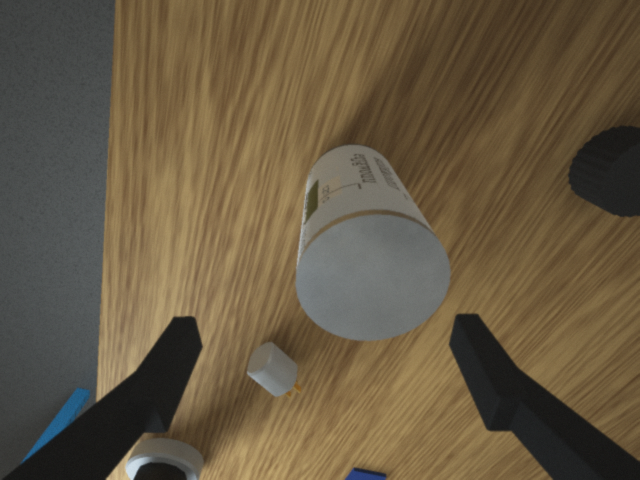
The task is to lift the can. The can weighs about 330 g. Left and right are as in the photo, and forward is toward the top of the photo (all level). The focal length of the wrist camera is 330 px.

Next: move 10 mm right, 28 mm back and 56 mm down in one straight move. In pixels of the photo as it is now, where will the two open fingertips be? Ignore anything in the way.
(262, 295) and (422, 293)

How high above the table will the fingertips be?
100 mm

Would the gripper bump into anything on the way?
Yes.
